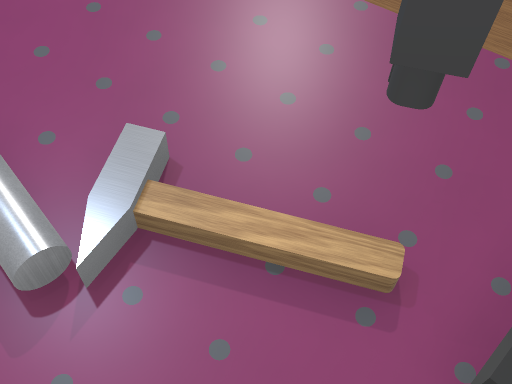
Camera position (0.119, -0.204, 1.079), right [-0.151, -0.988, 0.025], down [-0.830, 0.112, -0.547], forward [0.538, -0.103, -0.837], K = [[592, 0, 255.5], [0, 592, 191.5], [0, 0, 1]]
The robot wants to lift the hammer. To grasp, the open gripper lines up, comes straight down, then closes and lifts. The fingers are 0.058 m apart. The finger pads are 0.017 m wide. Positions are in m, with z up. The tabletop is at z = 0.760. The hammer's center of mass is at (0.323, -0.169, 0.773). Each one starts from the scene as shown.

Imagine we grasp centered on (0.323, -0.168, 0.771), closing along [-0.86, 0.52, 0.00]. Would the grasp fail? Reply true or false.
true

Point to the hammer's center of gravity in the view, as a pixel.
(136, 194)

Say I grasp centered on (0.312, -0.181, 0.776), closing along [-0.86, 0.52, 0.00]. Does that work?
Yes.
